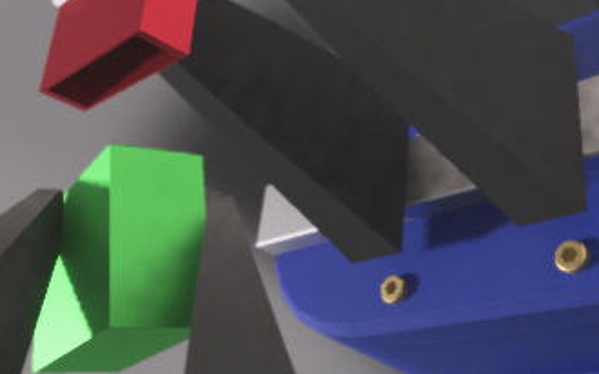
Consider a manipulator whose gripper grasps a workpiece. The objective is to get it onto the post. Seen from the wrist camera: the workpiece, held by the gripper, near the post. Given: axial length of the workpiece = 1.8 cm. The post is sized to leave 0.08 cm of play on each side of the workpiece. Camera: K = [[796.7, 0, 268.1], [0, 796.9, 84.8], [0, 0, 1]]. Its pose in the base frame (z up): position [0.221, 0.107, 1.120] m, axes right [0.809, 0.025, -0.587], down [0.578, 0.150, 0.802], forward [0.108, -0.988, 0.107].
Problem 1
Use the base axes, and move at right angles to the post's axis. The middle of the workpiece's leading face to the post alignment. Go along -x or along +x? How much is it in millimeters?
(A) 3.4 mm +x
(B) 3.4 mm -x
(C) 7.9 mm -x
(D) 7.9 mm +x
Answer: B
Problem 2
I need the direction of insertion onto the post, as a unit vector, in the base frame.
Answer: [-0.39, -0.62, -0.69]
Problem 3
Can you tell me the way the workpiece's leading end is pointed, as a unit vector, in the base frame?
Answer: [-0.54, -0.59, -0.61]
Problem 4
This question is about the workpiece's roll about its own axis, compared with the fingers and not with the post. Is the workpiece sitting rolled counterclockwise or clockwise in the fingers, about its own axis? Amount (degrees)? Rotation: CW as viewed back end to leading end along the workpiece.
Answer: 27 degrees clockwise
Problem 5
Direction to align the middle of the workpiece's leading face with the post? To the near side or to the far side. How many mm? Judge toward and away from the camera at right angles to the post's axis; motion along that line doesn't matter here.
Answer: 4.7 mm to the near side
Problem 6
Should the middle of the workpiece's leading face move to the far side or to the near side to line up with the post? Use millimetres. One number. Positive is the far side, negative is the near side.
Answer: -4.7
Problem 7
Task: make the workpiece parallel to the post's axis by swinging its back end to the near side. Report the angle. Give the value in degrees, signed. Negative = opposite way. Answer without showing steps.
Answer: 0
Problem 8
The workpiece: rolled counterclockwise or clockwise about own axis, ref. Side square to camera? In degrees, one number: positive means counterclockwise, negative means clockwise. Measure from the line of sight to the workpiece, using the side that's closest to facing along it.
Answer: -20
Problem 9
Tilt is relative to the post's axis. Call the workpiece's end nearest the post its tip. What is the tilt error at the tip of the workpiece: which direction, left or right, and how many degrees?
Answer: Left, 10°
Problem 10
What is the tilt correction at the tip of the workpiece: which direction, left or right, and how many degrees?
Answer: Right, 10°
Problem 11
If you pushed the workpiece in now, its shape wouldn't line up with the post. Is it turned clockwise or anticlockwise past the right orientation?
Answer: It's turned anticlockwise past it.
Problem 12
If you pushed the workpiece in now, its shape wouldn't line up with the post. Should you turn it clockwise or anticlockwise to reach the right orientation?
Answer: Turn it clockwise.
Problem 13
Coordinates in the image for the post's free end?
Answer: (109, 74)
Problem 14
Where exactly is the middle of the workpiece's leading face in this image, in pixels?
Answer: (114, 189)
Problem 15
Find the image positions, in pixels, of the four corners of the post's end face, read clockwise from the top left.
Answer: (38, 91), (139, 29), (188, 55), (84, 111)
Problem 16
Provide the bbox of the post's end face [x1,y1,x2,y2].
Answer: [38, 29, 188, 111]
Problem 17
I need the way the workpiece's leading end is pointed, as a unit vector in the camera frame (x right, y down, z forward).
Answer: [-0.09, -0.89, 0.46]
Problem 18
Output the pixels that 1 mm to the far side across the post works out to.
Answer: 4.2
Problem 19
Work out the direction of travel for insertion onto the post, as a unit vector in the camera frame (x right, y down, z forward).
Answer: [0.07, -0.87, 0.49]
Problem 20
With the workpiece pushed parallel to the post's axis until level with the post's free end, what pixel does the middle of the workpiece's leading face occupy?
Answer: (131, 97)
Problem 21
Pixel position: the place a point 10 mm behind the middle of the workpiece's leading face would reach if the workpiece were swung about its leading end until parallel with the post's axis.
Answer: (99, 275)
